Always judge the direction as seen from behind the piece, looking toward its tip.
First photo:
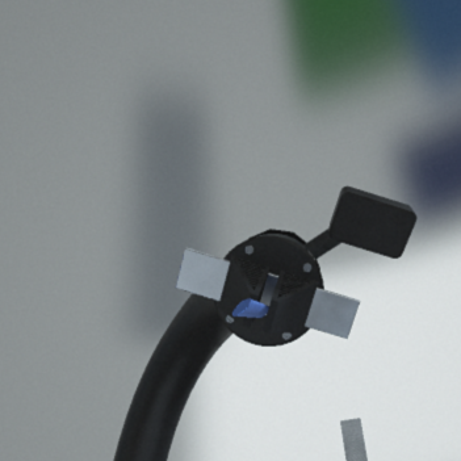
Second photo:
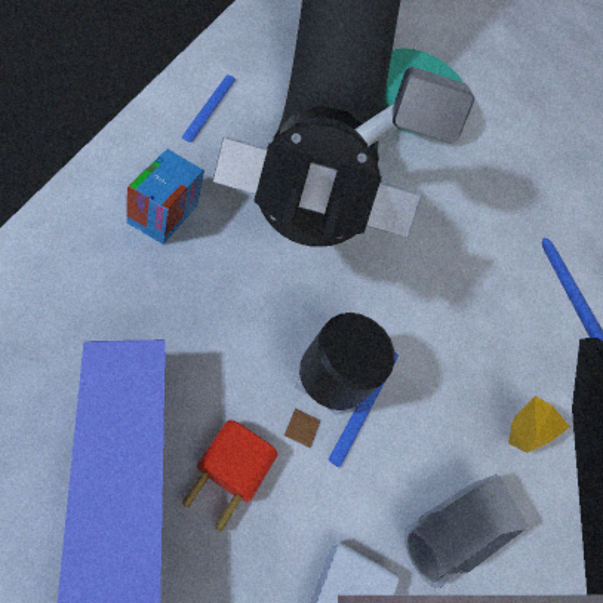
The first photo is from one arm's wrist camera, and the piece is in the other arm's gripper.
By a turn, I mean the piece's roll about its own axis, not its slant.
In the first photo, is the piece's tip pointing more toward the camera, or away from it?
toward
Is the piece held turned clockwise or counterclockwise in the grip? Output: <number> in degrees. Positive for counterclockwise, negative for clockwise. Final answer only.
+32
